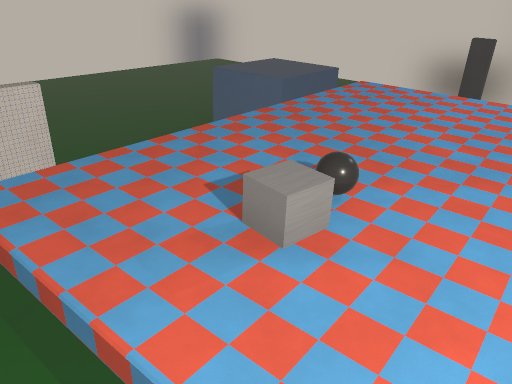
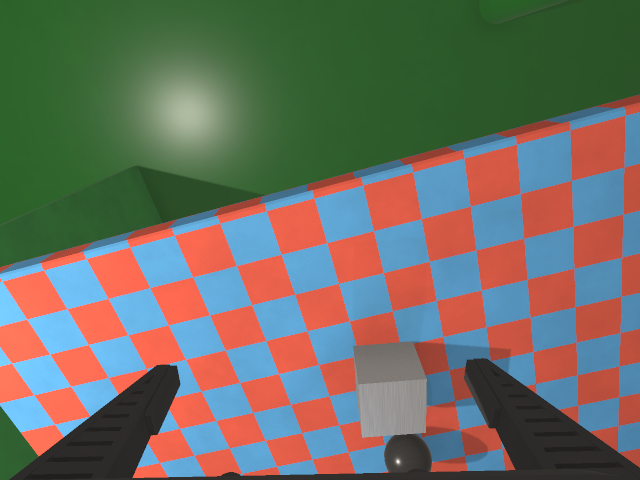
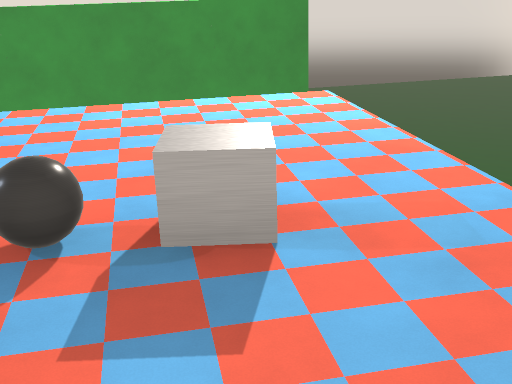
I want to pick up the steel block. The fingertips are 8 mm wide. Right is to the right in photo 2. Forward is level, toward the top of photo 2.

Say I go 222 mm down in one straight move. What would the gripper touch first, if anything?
The table
